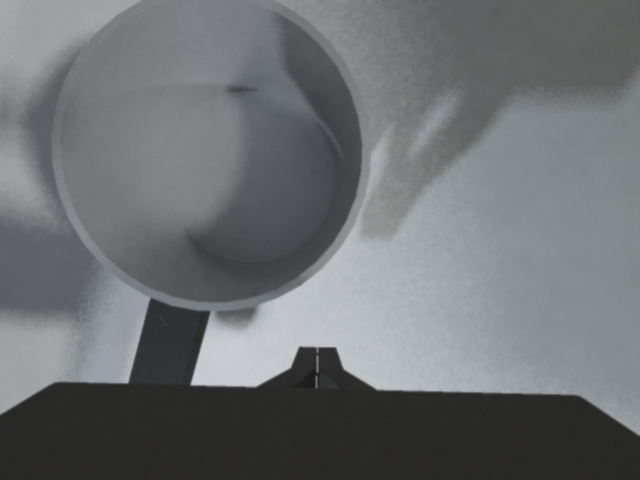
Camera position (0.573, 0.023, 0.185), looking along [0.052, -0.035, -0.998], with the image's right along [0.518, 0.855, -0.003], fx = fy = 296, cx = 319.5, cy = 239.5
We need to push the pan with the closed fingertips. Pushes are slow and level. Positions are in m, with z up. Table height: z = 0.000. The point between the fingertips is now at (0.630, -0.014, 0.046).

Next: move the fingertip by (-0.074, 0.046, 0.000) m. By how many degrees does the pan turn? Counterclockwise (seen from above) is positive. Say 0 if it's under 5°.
32

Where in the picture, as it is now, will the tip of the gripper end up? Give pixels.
(319, 178)

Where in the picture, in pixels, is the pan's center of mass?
(236, 183)

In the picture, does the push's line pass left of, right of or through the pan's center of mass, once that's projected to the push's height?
Right of it
